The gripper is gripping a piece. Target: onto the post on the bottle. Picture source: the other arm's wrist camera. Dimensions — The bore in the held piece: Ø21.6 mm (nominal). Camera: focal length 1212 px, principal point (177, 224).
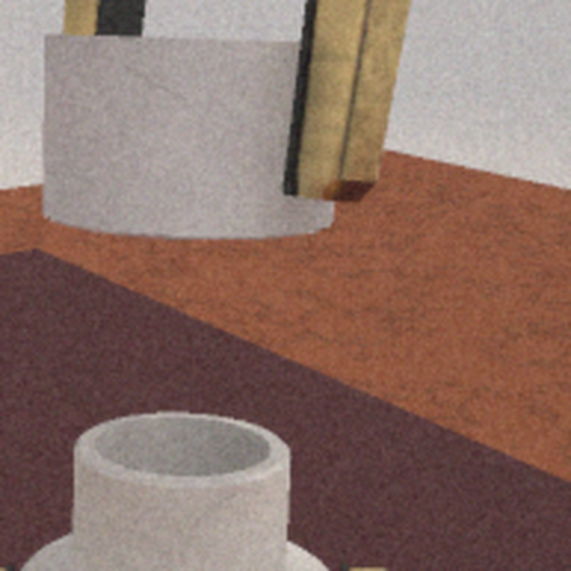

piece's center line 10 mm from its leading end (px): (190, 104)
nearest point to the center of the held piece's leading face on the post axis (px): (190, 209)
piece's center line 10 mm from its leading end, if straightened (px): (190, 104)
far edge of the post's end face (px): (183, 413)
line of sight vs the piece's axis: 82°
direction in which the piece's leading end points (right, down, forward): [-0.03, 0.99, 0.15]
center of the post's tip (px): (182, 444)
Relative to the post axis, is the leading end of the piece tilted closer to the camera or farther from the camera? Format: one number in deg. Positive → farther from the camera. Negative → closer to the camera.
0
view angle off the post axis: 71°
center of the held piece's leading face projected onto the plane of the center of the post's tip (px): (179, 461)
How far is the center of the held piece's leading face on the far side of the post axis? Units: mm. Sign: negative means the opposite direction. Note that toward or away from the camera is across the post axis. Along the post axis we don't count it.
-4.7
